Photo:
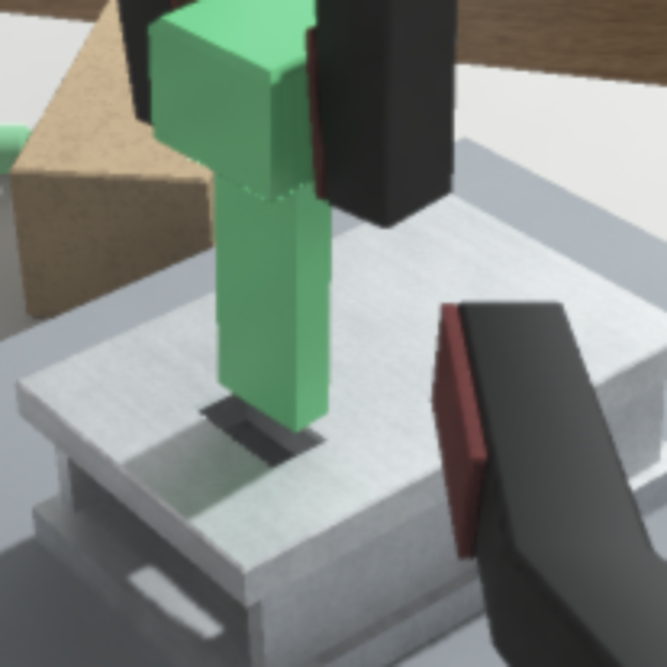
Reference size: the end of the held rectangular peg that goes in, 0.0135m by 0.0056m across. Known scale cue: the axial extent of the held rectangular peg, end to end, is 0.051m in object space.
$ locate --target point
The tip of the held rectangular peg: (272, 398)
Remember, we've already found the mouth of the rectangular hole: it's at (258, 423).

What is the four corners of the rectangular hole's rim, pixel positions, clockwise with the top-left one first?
(196, 407), (244, 384), (322, 440), (272, 465)

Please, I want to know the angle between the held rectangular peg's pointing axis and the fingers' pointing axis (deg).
4 degrees

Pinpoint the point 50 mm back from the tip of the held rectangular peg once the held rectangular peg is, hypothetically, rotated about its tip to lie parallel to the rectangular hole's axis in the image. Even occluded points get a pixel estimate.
(250, 23)

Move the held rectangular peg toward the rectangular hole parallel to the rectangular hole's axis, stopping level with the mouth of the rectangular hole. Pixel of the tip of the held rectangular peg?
(274, 424)

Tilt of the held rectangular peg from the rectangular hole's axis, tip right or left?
Left

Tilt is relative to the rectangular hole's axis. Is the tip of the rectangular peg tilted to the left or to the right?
The tip is tilted to the left.

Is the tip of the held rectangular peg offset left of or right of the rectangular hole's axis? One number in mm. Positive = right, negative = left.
1.9

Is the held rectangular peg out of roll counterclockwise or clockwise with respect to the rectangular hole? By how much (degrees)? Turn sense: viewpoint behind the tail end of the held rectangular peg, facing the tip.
Counterclockwise, 6 degrees

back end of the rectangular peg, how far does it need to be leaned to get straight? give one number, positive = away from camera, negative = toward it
+2°
